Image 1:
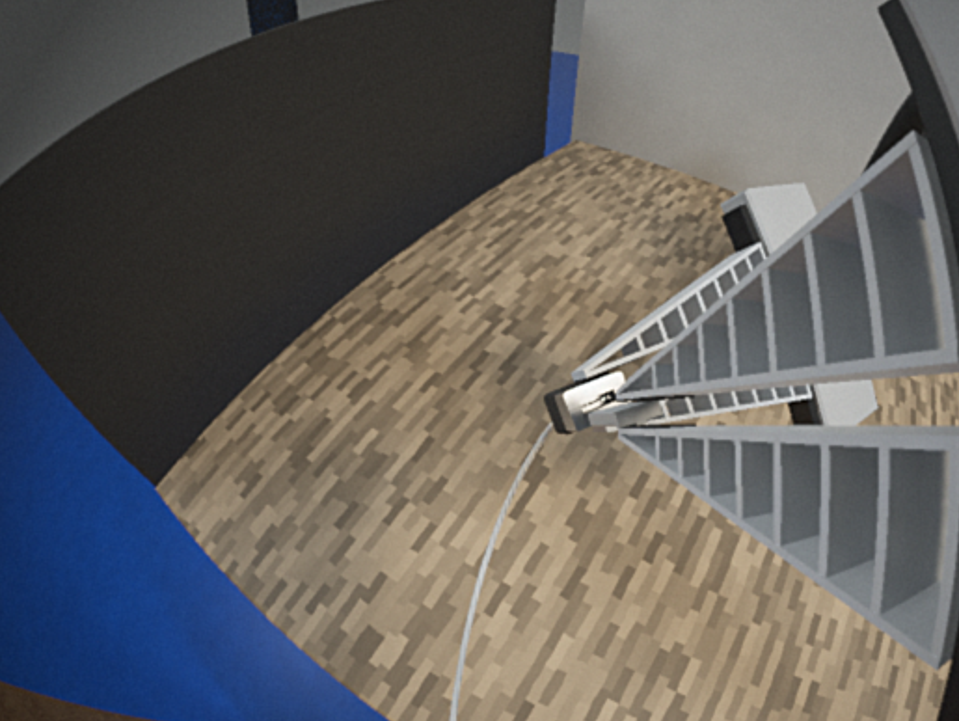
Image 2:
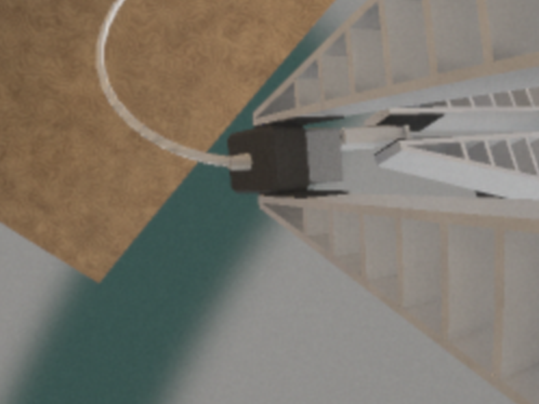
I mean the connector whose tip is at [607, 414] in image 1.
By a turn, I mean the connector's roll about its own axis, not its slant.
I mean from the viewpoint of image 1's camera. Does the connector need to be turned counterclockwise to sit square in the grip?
No

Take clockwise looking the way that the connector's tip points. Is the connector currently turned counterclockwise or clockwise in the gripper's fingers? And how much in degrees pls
Counterclockwise, 13°

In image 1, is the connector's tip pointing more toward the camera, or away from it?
Away

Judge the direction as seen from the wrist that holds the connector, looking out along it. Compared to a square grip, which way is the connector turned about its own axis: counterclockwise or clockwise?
Counterclockwise
